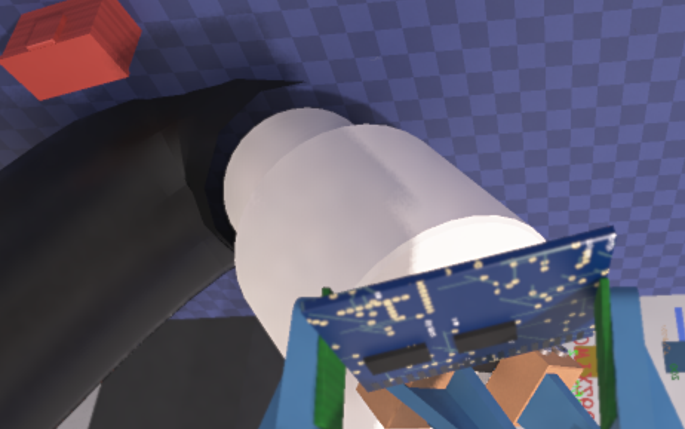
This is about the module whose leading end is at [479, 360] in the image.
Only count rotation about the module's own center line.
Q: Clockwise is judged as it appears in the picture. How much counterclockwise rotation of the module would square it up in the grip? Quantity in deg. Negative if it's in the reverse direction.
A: -13
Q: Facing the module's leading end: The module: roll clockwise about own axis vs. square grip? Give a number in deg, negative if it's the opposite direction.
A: +13
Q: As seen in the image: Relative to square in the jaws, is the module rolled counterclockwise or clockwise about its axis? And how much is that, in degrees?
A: Counterclockwise, 13°
